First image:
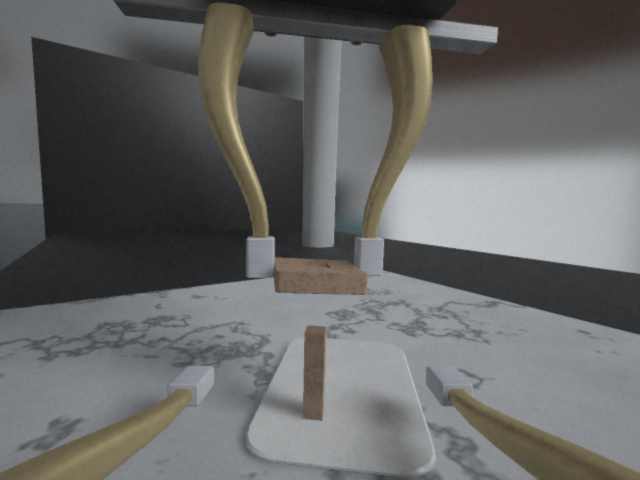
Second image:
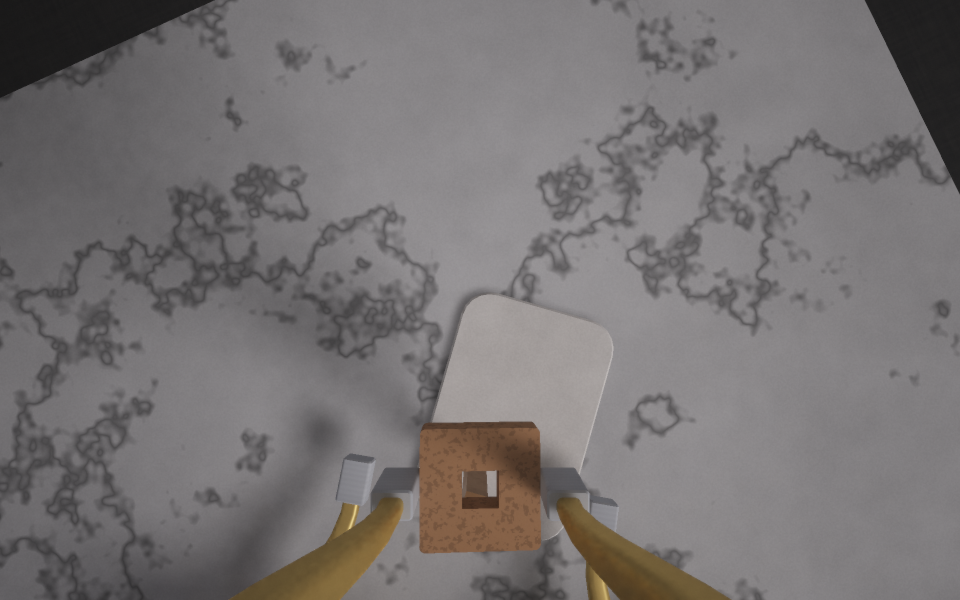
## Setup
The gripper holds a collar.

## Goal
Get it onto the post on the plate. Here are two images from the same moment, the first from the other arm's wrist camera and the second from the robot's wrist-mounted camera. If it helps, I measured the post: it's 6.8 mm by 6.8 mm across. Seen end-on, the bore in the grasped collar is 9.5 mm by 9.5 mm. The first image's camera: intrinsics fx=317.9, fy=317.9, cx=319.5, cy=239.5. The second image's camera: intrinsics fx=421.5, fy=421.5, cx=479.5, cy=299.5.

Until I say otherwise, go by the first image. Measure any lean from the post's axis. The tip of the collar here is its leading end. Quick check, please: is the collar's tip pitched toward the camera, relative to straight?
Yes

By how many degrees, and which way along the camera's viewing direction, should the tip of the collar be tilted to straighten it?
1.7° away from the camera

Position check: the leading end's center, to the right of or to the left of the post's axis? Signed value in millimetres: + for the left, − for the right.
0.6

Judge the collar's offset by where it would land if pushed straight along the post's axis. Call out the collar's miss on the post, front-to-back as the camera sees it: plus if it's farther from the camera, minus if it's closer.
+13.0 mm

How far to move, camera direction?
13.0 mm toward the camera.

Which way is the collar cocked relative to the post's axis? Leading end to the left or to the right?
left

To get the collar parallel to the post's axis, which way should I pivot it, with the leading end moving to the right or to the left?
right

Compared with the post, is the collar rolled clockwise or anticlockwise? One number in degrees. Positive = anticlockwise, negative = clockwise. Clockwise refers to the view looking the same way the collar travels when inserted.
16.0

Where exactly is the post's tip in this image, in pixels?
x=315, y=329

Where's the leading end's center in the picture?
x=315, y=283

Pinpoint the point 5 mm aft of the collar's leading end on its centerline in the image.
x=316, y=270

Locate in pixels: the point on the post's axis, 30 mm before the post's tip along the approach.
x=317, y=242

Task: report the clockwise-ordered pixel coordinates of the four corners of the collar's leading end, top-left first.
x=273, y=274, x=345, y=276, x=367, y=295, x=275, y=293

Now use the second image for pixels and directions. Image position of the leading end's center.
x=479, y=479

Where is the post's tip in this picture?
x=474, y=504

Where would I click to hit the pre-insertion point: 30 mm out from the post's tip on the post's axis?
x=472, y=565

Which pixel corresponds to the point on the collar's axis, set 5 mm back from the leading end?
x=480, y=486

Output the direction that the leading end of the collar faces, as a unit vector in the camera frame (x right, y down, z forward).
[-0.05, 0.04, 1.00]

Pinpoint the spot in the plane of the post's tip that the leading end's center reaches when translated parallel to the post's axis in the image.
x=478, y=462

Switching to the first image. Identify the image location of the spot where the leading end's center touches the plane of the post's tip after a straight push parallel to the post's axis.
x=314, y=316

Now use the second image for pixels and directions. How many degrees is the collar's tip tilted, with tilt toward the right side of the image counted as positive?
-2.8°

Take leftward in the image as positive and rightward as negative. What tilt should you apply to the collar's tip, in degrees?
-2.8°
